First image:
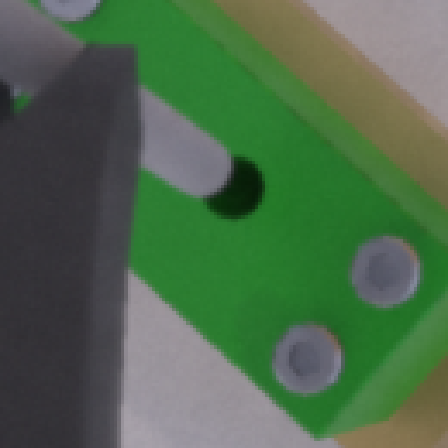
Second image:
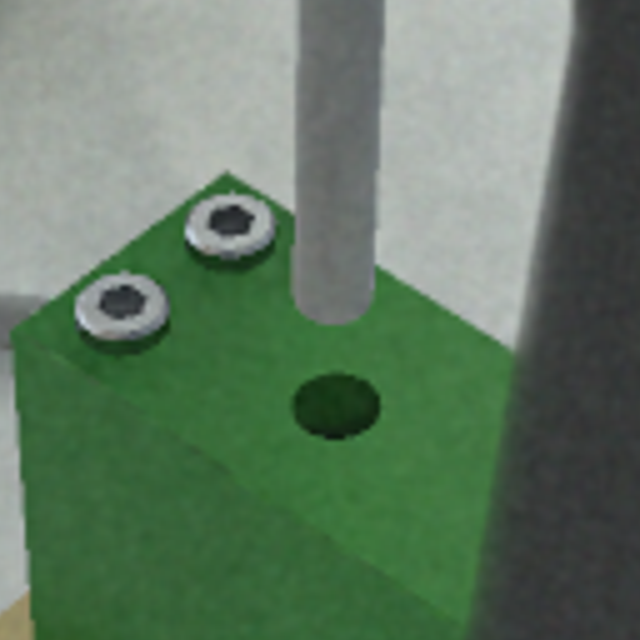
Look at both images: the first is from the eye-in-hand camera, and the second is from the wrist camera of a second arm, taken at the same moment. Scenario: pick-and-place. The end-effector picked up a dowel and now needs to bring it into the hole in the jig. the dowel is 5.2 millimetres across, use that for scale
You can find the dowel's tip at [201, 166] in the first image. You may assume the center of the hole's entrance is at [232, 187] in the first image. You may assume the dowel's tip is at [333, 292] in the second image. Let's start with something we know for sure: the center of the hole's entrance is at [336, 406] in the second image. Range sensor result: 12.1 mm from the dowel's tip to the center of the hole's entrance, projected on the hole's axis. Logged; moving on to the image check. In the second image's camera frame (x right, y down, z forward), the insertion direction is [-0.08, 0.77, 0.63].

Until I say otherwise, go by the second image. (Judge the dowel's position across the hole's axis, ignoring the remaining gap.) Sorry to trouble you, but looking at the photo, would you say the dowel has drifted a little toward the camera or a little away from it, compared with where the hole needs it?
toward
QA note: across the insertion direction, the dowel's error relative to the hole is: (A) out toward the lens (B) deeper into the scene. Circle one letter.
A
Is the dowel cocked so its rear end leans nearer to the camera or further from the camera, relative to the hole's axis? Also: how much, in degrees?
nearer, 7.0°
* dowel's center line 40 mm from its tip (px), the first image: [42, 60]
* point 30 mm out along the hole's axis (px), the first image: [136, 166]
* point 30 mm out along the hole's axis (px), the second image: [340, 77]
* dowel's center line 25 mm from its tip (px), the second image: [340, 38]
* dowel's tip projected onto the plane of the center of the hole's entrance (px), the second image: [331, 418]
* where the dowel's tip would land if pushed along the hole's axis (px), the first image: [236, 175]
